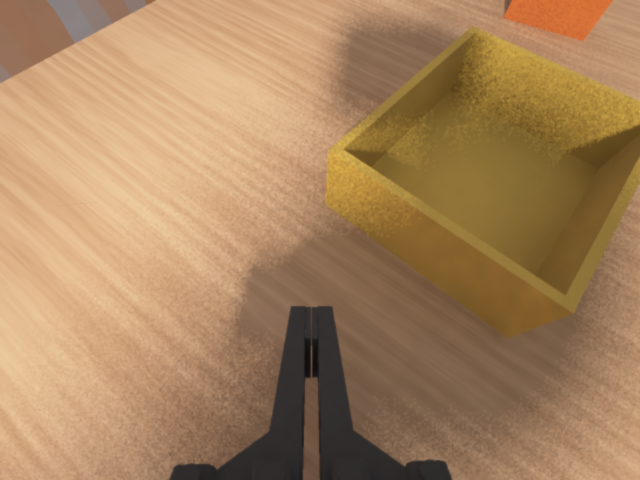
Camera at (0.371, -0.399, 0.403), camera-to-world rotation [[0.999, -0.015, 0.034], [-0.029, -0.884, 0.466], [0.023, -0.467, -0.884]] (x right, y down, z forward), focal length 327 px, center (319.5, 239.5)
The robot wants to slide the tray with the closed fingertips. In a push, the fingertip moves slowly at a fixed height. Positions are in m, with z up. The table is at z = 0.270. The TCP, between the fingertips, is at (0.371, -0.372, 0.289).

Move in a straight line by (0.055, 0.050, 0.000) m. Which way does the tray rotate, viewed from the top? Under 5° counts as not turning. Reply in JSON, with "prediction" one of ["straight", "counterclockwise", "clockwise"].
{"prediction": "straight"}

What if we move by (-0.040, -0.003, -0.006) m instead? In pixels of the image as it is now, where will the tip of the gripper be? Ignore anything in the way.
(200, 340)

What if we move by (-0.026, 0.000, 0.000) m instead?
(235, 327)

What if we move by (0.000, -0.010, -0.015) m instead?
(312, 363)

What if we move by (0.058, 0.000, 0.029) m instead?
(521, 295)

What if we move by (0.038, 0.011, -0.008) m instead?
(408, 299)
